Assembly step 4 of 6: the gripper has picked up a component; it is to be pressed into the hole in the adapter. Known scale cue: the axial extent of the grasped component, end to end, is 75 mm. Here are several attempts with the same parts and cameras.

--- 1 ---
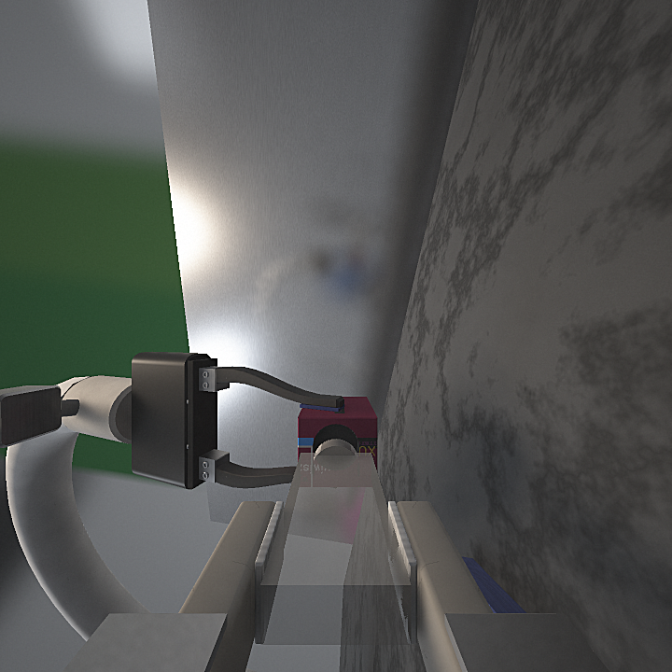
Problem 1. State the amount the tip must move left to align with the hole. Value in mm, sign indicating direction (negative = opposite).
0
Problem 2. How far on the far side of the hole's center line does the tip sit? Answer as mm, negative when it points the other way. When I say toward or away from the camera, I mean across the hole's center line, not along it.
0

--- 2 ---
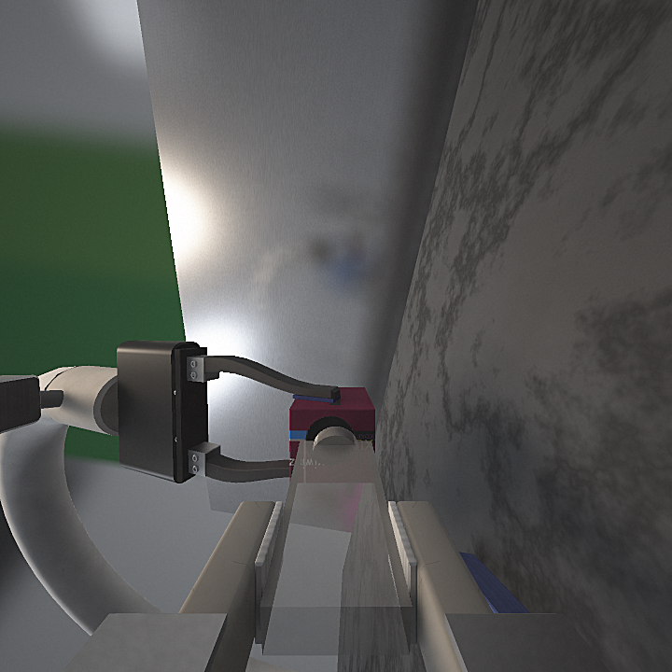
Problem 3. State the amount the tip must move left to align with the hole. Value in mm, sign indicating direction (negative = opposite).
3
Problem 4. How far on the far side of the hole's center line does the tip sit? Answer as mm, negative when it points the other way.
0

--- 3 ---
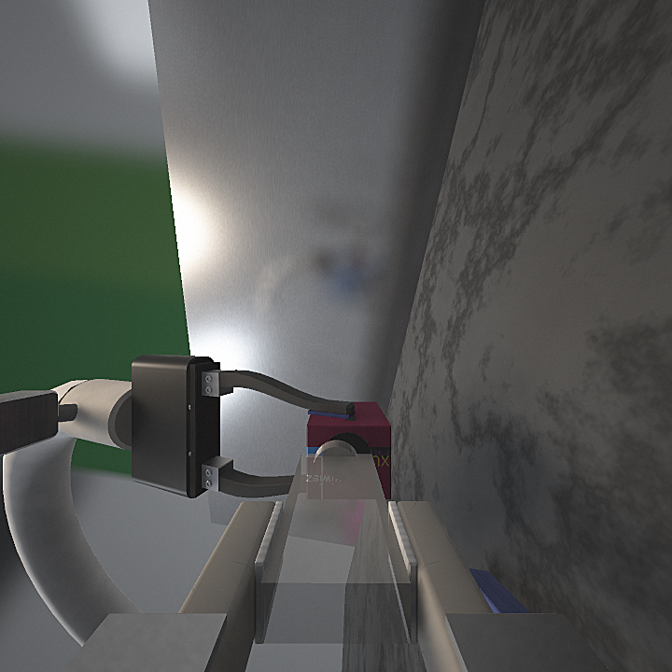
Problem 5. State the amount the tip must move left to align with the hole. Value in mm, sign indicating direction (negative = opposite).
-6
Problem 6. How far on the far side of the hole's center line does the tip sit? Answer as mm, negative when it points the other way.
-1

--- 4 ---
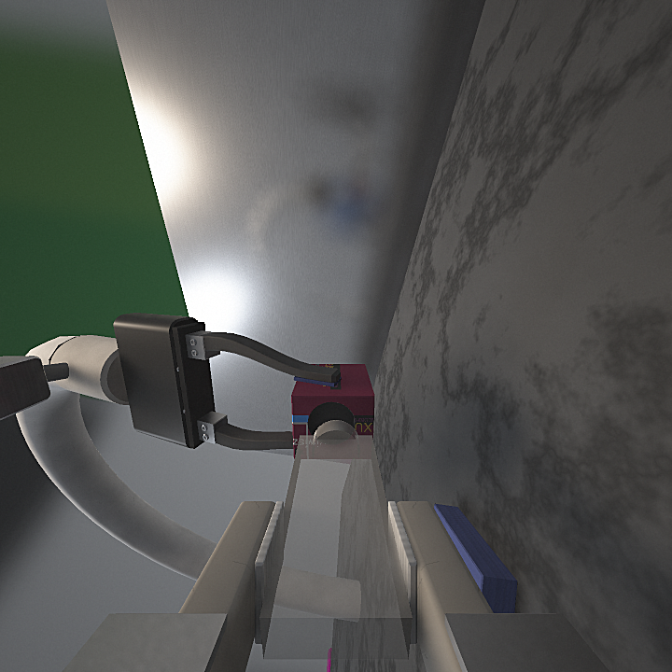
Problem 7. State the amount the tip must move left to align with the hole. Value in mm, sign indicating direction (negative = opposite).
2
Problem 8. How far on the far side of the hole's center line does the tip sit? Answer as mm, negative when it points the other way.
0

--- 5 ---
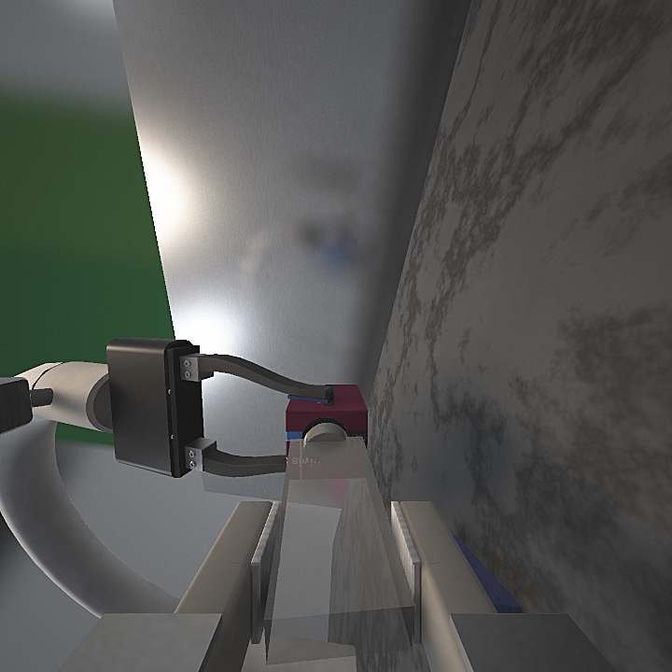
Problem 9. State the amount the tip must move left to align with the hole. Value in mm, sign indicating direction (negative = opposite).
0
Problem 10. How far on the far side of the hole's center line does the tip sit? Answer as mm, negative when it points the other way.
-6
